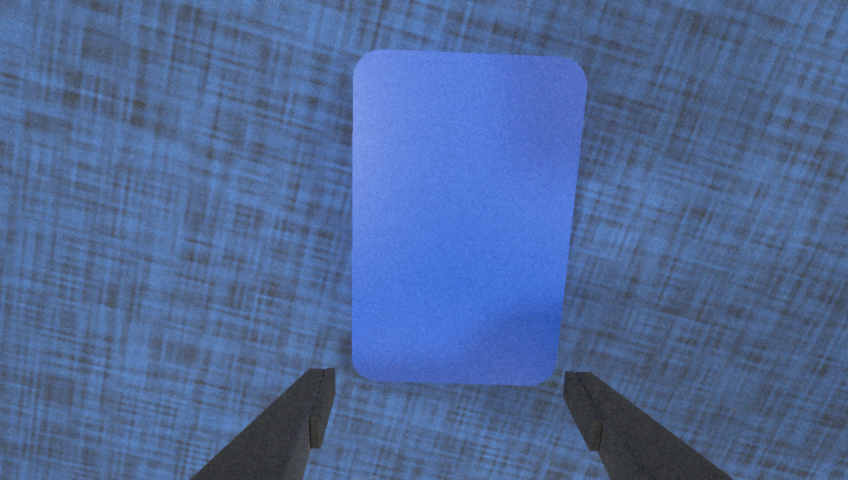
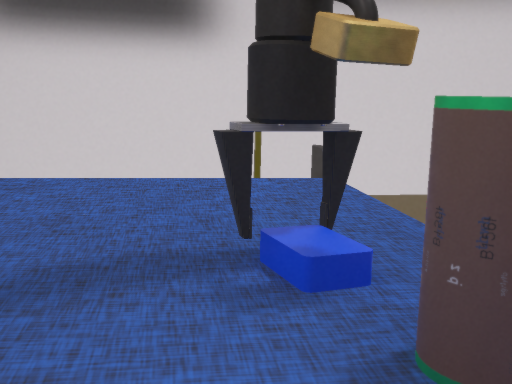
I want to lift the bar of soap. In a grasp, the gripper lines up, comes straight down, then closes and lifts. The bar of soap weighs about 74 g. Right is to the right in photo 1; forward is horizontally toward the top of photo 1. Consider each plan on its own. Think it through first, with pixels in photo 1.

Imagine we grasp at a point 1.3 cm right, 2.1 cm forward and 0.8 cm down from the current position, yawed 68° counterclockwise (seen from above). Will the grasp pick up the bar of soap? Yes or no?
Open fingertips: (452, 388) and (547, 194)
Their height above the table: 0.8 cm
Way in: a finger hits the bar of soap at (574, 199).
Answer: No

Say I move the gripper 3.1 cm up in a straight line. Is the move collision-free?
Path of the gripper's tip: (450, 382) to (458, 457)
Height above the table: 1.6 cm to 4.7 cm
Nothing is in the way.
Answer: Yes

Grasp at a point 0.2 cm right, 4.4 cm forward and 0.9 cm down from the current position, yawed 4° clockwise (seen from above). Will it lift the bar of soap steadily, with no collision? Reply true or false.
Open fingertips: (341, 205) and (570, 226)
Their height above the table: 0.7 cm
Way in: clear.
The fingers overlap it by 1.7 cm from their tips.
Width at the pads: 5.1 cm
Once gripped, the pads press on it head-on.
Weight: about 74 g
Center of mass: (458, 220), 0.1 cm horizontally from the middle of where it's gripped
The pads can hold that.
Answer: true

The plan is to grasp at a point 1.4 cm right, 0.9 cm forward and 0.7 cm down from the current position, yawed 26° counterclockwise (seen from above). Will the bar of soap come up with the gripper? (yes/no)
Open fingertips: (399, 380) and (603, 294)
Their height above the table: 0.9 cm
Way in: clear.
The fingers overlap it by 1.4 cm from their tips.
They meet a corner or a slope.
That's too steep for friction to hold.
Answer: no

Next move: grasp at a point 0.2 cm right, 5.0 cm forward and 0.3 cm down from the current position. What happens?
Open fingertips: (336, 193) and (580, 197)
Their height above the table: 1.3 cm
Way in: clear.
The fingers overlap it by 1.1 cm from their tips.
Width at the pads: 5.0 cm
Once gripped, the pads press on it head-on.
Weight: about 74 g
Center of mass: (458, 220), 0.7 cm horizontally from the middle of where it's gripped
The pads can hold that.
Answer: It's held firmly, and lifts cleanly.
